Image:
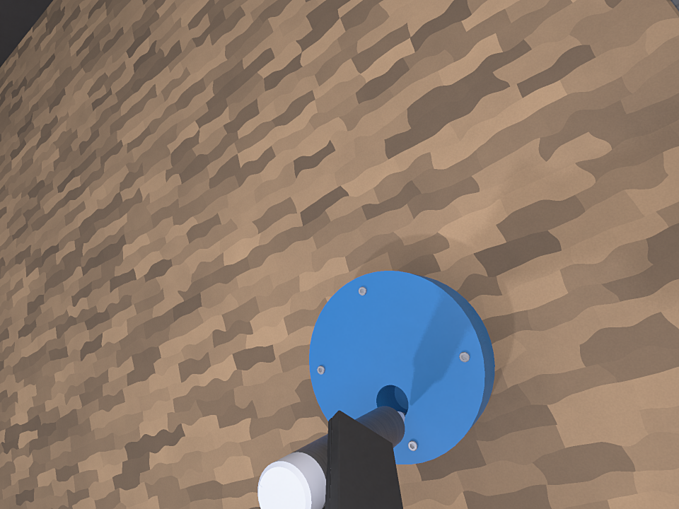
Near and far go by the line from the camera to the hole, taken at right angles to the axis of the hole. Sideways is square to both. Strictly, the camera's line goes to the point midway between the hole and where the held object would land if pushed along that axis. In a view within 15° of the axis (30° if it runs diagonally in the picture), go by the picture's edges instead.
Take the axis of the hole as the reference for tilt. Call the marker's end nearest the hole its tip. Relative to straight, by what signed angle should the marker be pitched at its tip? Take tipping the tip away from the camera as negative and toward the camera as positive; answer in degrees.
+4°
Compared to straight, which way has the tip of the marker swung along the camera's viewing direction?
Away from the camera
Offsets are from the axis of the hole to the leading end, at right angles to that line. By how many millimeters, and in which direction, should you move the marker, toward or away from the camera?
5 mm away from the camera
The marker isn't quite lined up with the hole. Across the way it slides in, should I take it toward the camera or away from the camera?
away
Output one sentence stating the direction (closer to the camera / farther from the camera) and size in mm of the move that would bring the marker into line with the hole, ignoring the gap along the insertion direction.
Move it 5 mm farther from the camera.
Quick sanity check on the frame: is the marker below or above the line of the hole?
Below
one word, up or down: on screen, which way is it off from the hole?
down
